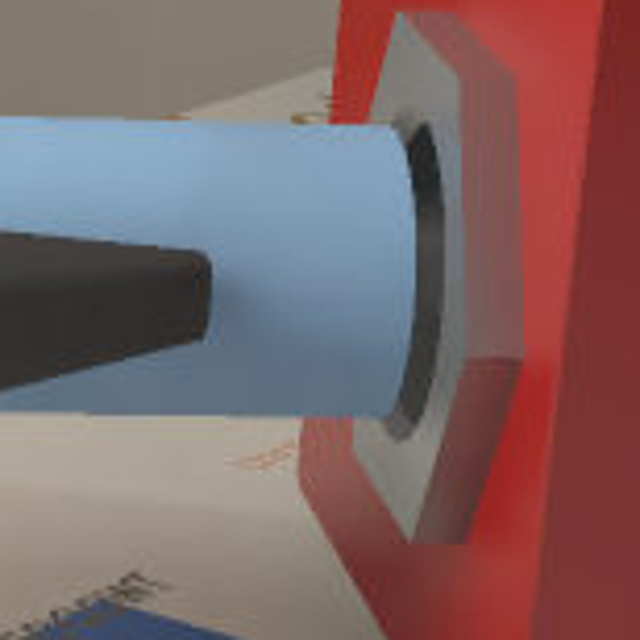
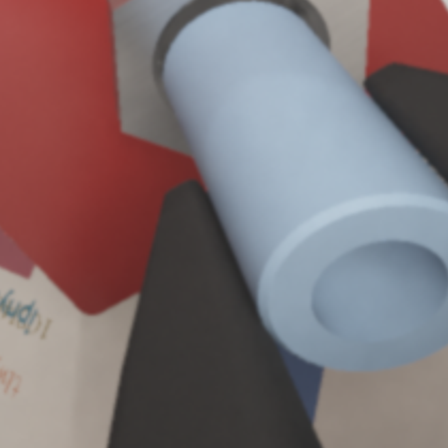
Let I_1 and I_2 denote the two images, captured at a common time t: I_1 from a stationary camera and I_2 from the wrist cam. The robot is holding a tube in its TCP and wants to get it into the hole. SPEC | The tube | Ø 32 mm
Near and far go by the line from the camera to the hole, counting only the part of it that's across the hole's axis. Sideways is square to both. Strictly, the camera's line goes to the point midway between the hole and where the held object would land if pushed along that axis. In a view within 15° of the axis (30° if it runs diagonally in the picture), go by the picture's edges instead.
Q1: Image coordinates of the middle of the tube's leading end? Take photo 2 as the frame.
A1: [241, 69]

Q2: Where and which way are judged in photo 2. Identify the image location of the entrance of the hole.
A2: [241, 59]

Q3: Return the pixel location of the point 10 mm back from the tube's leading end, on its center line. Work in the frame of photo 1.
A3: [292, 270]

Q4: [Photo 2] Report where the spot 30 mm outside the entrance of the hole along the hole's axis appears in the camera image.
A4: [312, 170]

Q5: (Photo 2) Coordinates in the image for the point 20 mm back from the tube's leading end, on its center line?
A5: [285, 140]

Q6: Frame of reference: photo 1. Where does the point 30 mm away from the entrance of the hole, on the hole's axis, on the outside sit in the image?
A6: [133, 266]

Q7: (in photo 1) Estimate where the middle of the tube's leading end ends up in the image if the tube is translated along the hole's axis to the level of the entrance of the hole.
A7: [401, 273]

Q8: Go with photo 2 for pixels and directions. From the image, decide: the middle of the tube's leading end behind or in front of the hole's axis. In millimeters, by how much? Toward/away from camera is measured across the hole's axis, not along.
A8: 0.3 mm behind

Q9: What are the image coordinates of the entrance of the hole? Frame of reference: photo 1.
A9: [403, 273]

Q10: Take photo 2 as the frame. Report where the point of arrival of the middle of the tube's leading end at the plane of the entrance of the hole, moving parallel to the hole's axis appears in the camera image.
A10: [237, 63]

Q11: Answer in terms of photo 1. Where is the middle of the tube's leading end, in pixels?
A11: [382, 272]

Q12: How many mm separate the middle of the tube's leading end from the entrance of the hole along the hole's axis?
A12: 2.1 mm

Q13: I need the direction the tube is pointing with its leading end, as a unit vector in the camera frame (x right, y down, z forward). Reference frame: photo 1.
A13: [0.99, 0.00, 0.16]
